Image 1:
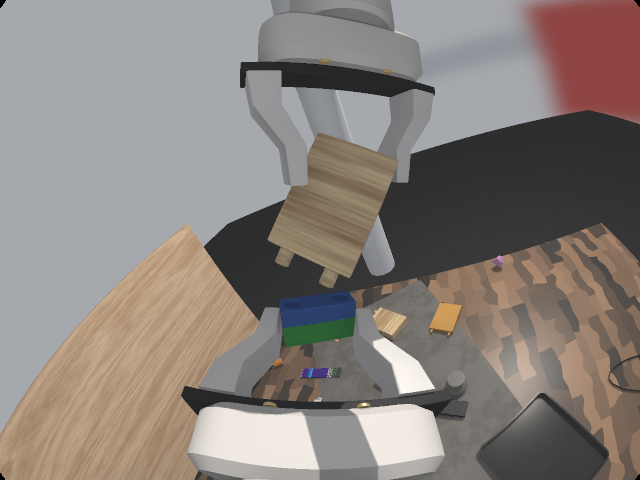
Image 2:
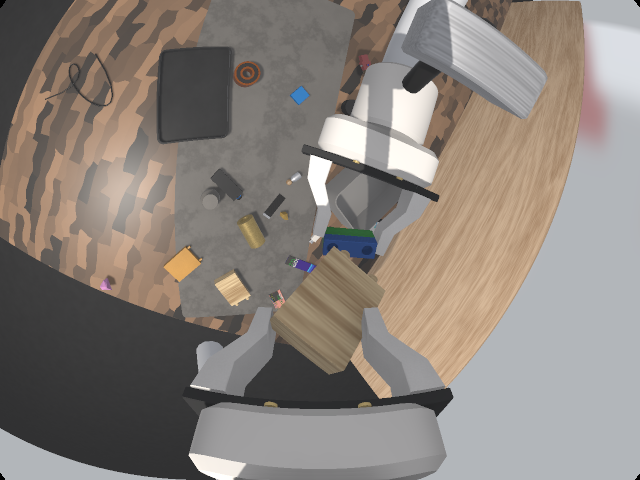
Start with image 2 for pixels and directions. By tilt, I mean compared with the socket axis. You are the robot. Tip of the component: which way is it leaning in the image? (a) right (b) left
a
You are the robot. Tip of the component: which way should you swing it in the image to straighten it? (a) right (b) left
b
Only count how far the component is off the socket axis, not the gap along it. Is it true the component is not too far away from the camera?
No
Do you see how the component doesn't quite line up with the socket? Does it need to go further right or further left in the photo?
It needs to go further left.
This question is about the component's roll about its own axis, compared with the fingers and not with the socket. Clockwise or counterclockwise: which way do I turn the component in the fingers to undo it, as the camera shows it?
counterclockwise
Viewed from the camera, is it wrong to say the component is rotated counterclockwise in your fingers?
Yes
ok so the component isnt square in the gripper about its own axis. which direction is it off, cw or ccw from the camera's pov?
cw
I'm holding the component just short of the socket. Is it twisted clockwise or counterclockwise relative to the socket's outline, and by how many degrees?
Clockwise, 27 degrees.
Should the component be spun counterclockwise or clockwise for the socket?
Counterclockwise
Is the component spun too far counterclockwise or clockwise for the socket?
Clockwise
